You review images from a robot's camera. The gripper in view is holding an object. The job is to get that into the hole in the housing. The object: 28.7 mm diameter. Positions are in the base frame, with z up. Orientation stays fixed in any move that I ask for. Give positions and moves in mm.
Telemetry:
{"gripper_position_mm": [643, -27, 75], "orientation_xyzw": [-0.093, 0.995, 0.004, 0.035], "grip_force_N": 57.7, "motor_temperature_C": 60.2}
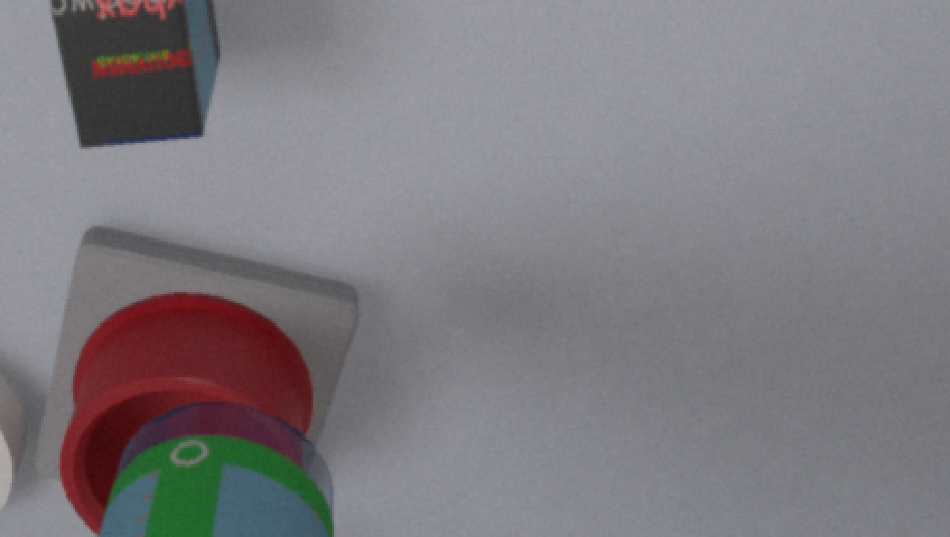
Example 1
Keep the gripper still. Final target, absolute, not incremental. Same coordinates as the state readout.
[643, -27, 75]
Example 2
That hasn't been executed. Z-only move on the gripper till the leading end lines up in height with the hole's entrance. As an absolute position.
[643, -27, 54]
